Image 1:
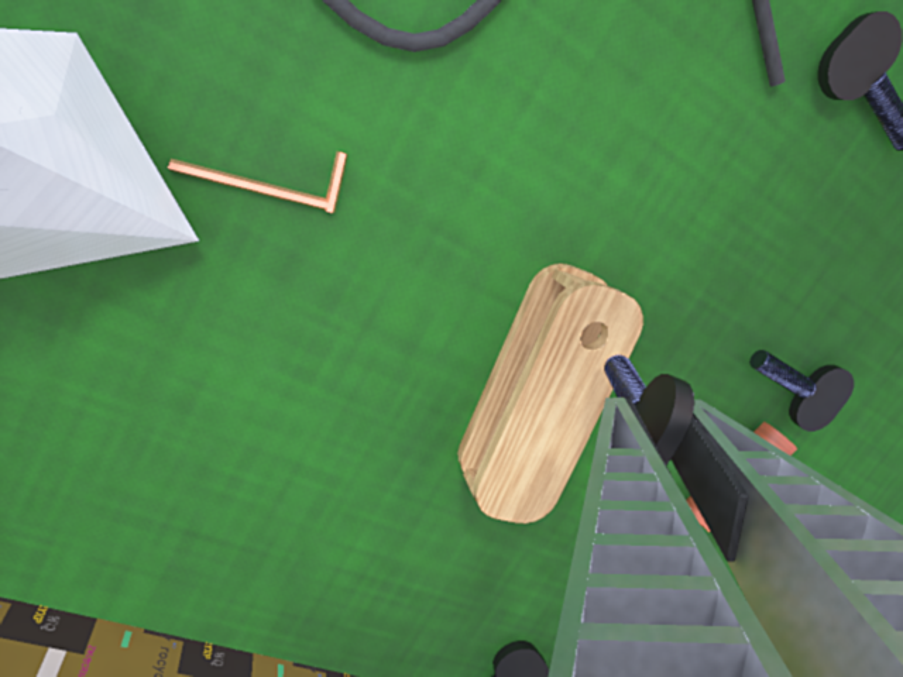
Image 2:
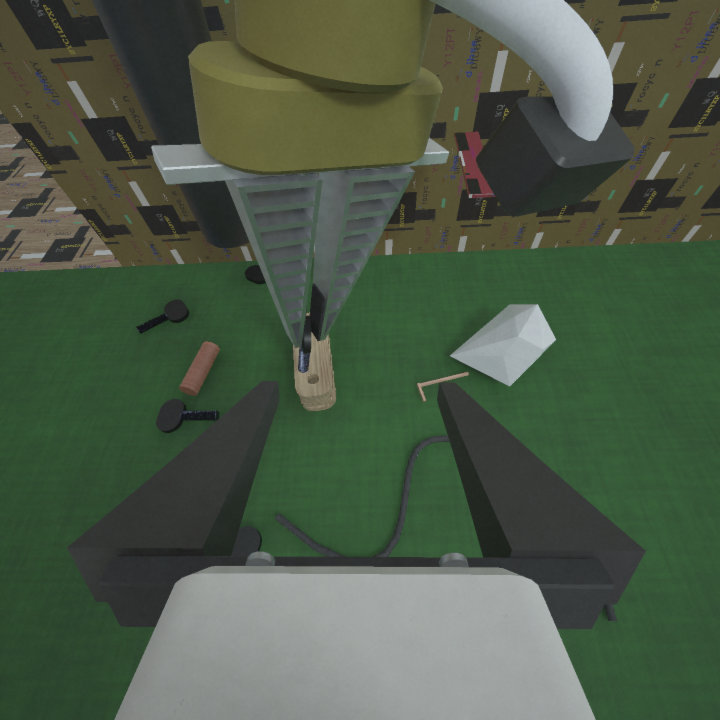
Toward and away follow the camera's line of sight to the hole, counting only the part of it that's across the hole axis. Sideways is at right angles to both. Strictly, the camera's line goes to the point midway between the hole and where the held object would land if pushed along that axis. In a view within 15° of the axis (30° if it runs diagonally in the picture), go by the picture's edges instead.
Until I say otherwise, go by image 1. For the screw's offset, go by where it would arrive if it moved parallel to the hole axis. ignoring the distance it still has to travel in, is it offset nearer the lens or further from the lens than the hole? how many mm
further from the lens, 6.7 mm
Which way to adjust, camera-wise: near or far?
Near.
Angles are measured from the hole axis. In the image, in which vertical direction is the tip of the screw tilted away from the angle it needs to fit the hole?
Up
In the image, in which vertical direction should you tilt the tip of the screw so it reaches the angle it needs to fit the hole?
Down
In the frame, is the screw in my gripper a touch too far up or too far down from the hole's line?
down
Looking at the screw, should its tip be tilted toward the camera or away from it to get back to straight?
toward
